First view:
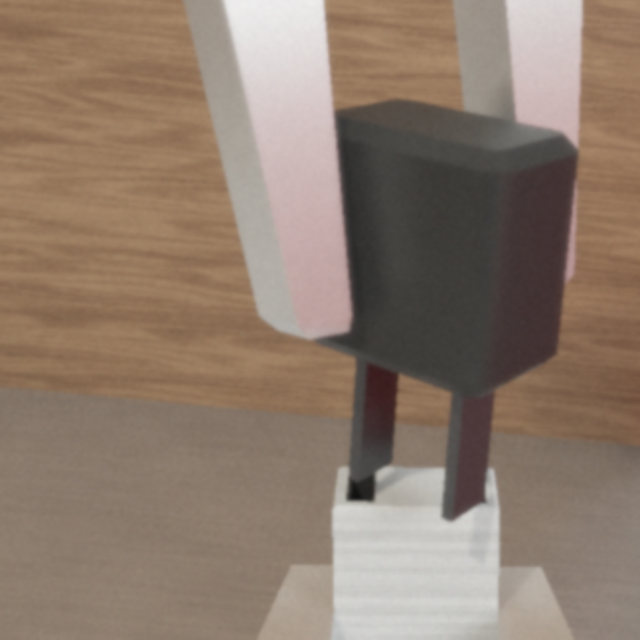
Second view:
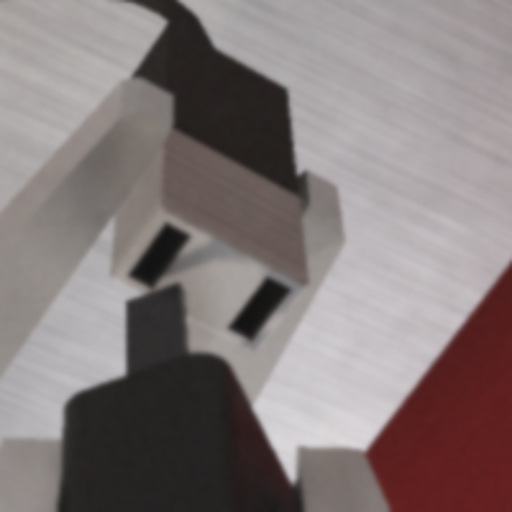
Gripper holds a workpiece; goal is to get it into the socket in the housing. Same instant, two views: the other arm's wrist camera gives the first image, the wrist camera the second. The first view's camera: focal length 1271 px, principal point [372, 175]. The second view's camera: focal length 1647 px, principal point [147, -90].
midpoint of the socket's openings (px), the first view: [415, 486]
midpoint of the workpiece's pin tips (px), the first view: [415, 492]
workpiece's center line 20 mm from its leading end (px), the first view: [428, 323]
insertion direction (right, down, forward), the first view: [0.01, 0.98, 0.21]
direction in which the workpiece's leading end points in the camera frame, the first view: [-0.07, 0.97, 0.24]
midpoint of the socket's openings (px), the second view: [209, 282]
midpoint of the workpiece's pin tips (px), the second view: [178, 337]
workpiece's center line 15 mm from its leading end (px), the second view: [183, 437]
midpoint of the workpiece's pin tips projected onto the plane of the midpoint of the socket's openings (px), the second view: [178, 323]
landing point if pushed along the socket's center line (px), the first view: [415, 512]
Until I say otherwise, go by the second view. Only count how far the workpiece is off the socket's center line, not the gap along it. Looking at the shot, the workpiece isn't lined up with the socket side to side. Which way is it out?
Left
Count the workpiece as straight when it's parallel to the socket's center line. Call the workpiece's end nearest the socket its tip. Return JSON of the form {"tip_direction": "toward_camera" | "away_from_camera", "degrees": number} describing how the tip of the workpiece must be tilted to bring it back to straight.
{"tip_direction": "away_from_camera", "degrees": 4}
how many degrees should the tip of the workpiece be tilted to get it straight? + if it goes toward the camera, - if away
-4°
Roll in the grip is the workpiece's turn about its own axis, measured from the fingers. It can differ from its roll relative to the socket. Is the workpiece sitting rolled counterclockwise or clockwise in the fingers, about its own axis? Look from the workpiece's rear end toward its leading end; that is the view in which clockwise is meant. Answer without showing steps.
counterclockwise
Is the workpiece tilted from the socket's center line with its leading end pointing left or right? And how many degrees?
left, 3°
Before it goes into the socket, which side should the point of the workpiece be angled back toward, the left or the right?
It should be angled back toward the right.
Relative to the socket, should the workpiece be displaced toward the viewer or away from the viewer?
Toward the viewer
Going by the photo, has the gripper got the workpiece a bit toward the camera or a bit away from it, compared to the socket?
A bit away from the camera, 5.4 mm.
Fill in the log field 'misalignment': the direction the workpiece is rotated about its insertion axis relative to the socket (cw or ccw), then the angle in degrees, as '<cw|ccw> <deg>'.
cw 36
